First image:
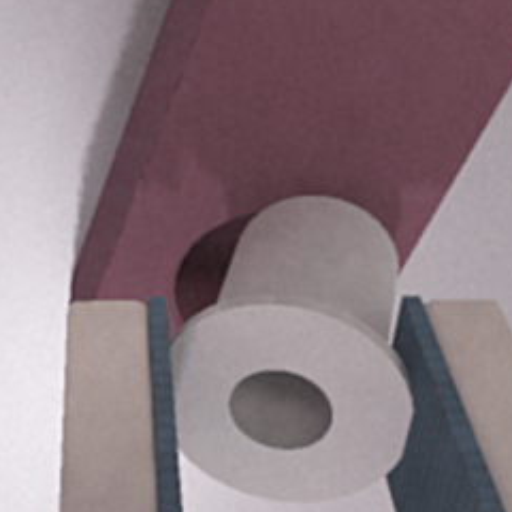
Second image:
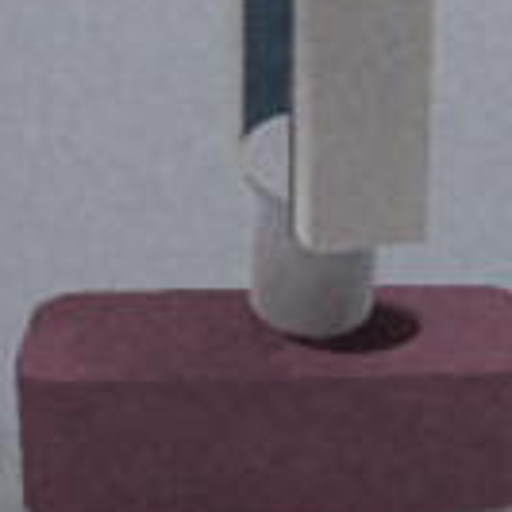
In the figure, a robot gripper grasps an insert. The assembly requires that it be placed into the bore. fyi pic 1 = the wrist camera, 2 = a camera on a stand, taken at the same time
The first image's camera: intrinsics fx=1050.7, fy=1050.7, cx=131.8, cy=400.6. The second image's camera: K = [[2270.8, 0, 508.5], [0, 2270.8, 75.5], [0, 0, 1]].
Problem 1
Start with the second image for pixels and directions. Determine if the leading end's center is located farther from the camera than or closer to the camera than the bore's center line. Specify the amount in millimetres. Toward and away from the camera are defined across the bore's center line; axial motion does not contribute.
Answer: 5 mm farther

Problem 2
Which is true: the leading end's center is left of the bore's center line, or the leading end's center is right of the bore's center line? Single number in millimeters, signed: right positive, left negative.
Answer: -8

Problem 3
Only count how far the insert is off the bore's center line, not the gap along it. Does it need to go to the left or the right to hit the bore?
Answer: right

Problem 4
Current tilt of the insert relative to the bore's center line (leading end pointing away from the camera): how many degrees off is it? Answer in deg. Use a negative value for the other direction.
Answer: +15

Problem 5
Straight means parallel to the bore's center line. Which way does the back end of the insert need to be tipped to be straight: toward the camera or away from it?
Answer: The back end needs to be tipped away from the camera.

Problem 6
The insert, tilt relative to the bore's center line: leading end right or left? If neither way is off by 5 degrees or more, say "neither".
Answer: Left

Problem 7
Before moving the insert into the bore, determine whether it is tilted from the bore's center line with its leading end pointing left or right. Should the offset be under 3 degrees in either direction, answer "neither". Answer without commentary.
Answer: Left
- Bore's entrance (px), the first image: (256, 290)
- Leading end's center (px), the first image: (315, 267)
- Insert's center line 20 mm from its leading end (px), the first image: (294, 354)
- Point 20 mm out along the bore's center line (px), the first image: (274, 375)
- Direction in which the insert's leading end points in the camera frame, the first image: [0.26, -0.64, 0.73]
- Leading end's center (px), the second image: (310, 297)
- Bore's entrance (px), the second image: (354, 324)
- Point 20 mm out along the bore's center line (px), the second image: (352, 222)
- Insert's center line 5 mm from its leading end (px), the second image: (313, 276)
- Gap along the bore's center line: 3 mm
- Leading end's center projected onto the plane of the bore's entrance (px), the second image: (310, 314)
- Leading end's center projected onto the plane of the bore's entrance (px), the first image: (311, 255)

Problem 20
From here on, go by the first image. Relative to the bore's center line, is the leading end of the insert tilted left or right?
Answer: Right

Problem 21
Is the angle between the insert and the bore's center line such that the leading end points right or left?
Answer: Right
